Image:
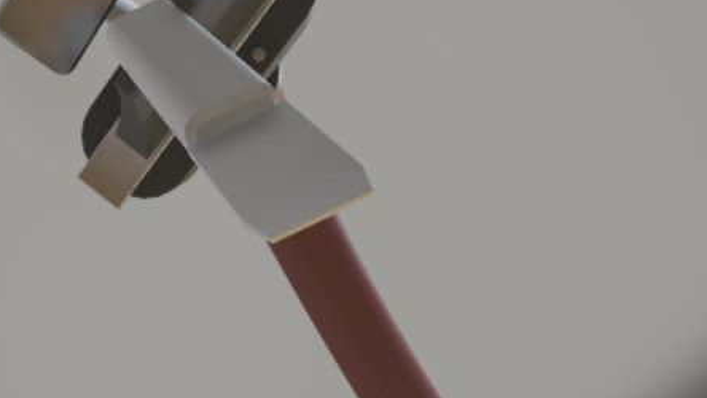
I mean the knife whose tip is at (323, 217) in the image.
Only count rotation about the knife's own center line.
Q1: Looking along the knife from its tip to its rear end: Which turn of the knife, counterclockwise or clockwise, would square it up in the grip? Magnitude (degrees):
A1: counterclockwise, 31 degrees

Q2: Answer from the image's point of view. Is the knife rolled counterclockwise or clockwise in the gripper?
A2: clockwise
